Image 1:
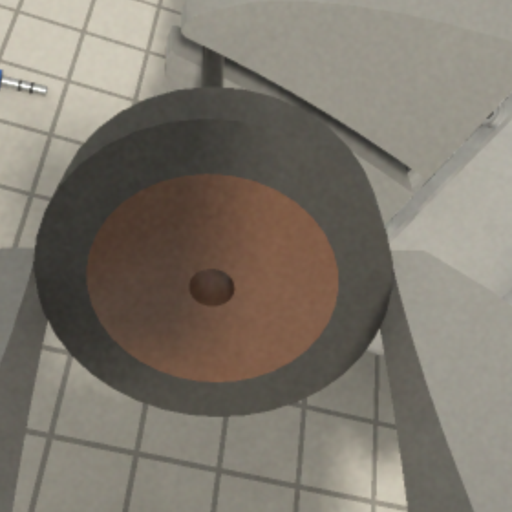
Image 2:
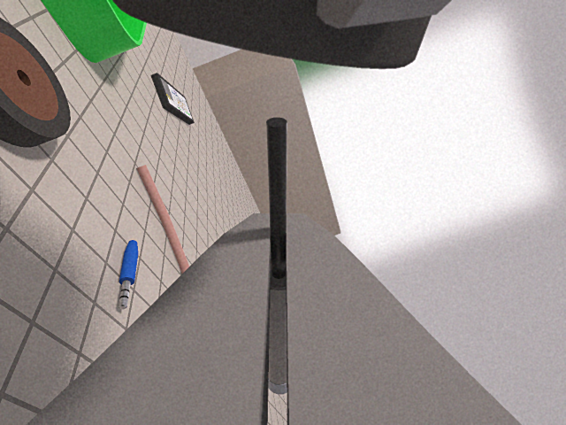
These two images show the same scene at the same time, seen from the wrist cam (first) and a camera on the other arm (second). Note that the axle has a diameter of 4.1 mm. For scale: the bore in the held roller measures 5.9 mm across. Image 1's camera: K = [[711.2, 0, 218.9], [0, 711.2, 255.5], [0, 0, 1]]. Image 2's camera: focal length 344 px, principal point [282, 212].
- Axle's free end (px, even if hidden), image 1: [210, 160]
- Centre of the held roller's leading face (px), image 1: [215, 241]
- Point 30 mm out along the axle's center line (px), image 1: [205, 306]
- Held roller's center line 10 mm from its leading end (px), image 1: [212, 281]
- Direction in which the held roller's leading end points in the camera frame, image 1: [0.04, -0.54, 0.84]
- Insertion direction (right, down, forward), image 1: [0.01, -0.71, 0.70]
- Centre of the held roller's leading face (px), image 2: [270, 30]
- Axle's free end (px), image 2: [276, 122]
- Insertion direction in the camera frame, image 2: [0.00, 0.75, 0.66]
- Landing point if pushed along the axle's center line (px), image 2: [272, 126]
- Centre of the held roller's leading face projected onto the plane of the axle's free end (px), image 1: [217, 167]
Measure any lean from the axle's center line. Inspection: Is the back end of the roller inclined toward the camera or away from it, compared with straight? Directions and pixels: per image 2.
The back end is inclined 8° away from the camera.
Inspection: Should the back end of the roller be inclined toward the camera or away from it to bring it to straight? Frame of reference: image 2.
The back end should be inclined 8° toward the camera.
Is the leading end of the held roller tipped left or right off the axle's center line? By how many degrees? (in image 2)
Left, 11 degrees
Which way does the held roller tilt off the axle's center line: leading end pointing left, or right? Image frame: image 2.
Left
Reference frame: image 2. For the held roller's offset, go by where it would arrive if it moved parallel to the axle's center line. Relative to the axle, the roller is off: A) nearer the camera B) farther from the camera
A
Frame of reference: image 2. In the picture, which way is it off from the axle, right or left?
left
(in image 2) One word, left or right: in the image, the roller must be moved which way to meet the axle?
right
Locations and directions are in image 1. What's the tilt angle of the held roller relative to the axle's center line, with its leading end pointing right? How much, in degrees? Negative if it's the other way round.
2
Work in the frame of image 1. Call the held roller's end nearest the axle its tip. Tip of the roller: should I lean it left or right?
Left.
